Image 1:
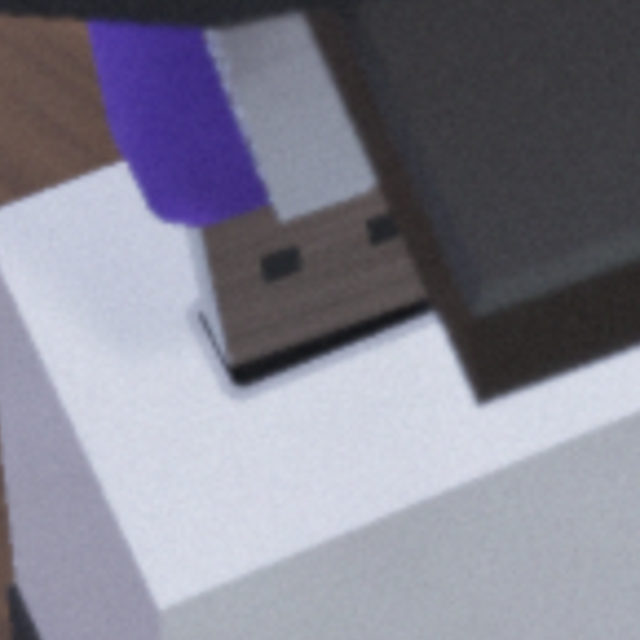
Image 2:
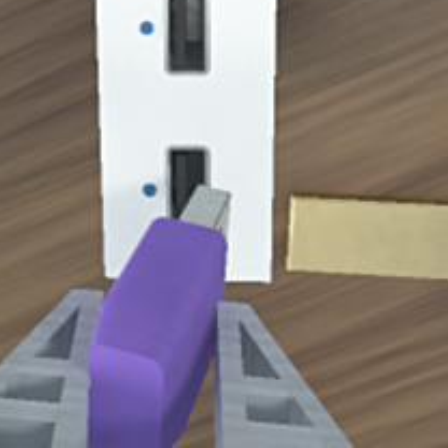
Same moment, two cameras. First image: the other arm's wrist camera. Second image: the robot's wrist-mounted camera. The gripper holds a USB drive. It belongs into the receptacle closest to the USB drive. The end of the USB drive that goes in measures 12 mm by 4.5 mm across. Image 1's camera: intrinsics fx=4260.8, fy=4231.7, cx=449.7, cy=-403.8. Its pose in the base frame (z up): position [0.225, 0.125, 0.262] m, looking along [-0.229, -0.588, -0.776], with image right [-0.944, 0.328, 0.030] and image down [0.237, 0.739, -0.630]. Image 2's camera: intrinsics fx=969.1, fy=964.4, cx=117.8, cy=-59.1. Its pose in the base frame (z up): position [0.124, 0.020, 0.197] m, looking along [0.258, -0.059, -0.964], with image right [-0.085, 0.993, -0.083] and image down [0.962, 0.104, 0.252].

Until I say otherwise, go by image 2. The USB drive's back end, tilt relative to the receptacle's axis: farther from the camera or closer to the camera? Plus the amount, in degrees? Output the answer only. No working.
farther, 1°

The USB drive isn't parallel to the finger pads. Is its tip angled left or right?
right

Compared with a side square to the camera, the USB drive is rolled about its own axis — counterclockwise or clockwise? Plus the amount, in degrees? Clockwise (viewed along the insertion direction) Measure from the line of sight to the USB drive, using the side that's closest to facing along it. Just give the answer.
counterclockwise, 18°

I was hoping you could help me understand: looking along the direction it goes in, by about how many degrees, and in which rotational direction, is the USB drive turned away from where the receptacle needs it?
4° clockwise

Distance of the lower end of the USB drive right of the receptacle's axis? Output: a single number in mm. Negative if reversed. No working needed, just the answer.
3.3

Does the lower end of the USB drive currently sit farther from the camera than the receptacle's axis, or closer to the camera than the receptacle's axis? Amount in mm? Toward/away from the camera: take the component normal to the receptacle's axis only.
farther, 1.5 mm

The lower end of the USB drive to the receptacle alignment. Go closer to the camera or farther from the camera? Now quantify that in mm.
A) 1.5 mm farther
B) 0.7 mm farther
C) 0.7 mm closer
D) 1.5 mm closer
D
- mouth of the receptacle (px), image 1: (331, 305)
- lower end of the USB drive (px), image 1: (332, 297)
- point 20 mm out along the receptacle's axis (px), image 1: (334, 88)
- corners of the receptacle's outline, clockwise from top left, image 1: (194, 310), (423, 220), (467, 299), (235, 392)
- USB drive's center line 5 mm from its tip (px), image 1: (319, 224)
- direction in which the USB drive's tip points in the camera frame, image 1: [0.10, 0.79, 0.60]
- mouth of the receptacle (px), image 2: (188, 190)
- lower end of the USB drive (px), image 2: (212, 227)
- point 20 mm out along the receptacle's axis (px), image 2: (185, 273)
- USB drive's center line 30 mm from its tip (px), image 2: (137, 379)
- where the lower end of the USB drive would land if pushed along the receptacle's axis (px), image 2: (211, 200)
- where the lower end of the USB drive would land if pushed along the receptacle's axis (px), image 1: (331, 369)
